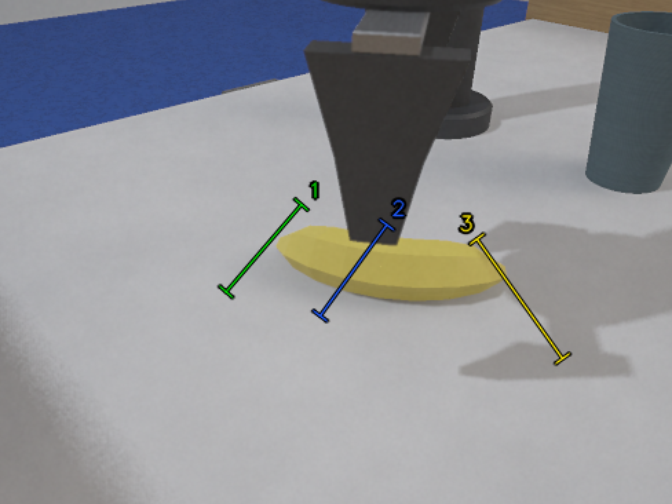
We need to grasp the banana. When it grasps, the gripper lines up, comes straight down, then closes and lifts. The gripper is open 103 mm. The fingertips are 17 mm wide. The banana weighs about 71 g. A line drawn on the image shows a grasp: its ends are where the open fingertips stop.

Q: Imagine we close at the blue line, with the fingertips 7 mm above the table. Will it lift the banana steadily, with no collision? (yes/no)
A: yes
